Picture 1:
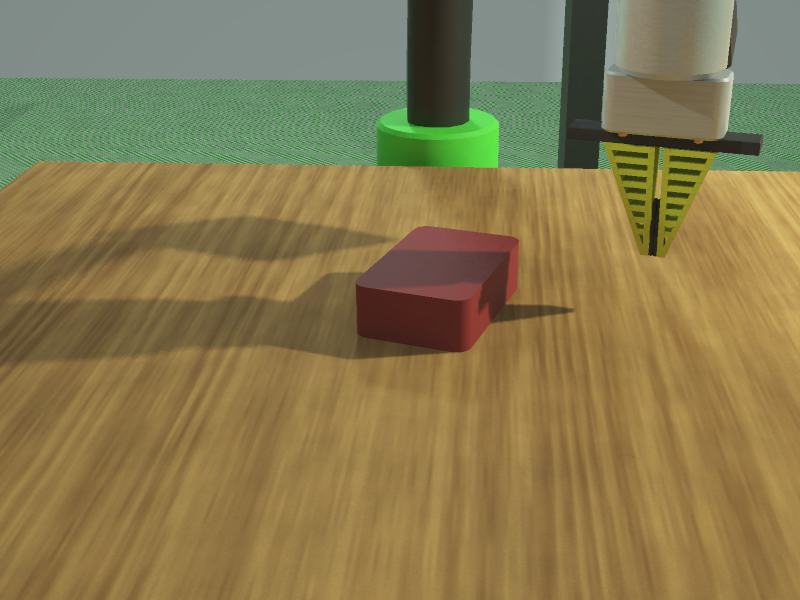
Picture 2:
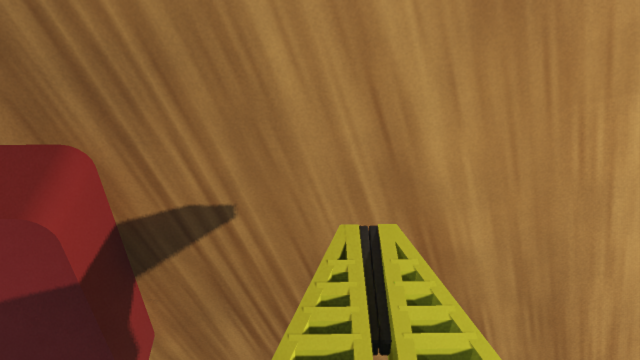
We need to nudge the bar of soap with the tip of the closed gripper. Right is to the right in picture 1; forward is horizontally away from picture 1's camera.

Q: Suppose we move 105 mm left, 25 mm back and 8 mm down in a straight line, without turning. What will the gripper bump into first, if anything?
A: The bar of soap
